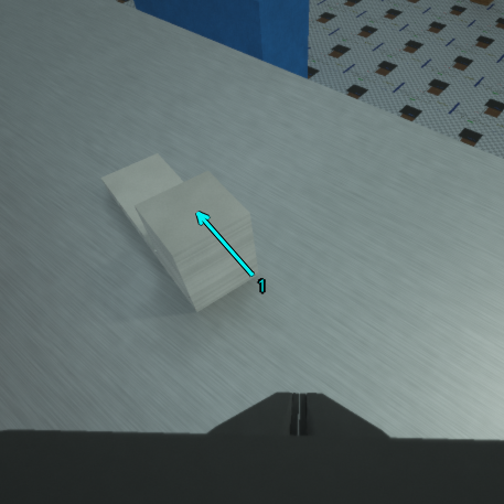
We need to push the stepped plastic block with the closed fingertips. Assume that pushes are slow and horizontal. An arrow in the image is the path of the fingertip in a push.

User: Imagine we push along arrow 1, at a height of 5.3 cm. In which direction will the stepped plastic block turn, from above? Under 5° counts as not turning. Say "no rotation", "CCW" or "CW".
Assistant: no rotation
